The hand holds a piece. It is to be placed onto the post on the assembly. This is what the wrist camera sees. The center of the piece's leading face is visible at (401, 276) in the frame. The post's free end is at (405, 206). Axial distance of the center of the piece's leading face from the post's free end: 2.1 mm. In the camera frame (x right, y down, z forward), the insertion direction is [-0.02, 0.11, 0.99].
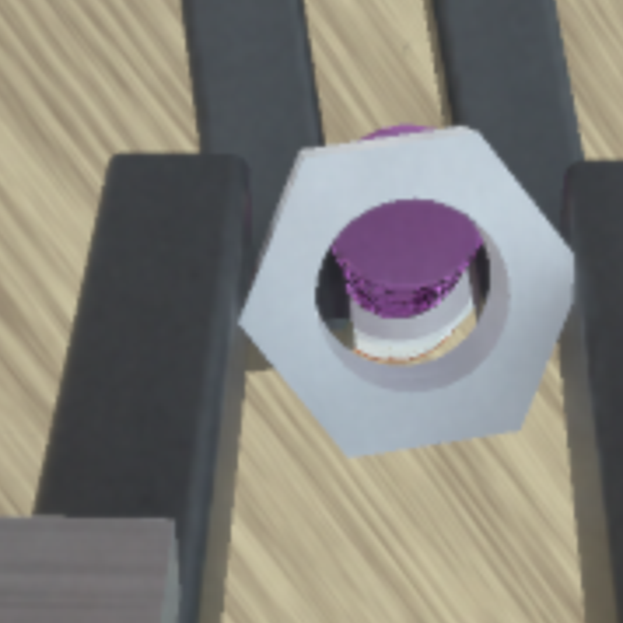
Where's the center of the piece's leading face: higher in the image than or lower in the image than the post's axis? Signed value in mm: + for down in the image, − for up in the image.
5

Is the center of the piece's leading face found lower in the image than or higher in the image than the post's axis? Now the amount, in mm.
lower, 5 mm

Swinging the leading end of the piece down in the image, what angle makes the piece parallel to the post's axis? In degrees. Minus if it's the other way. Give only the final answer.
10.8

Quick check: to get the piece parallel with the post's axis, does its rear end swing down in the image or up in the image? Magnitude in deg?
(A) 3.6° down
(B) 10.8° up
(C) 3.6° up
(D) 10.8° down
B

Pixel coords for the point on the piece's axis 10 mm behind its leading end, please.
(412, 295)

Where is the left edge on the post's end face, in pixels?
(323, 206)

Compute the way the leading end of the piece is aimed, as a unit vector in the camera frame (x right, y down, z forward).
[-0.08, -0.08, 0.99]

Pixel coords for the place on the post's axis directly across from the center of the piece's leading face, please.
(405, 203)

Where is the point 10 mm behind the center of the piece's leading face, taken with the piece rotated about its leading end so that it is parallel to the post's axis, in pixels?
(403, 265)
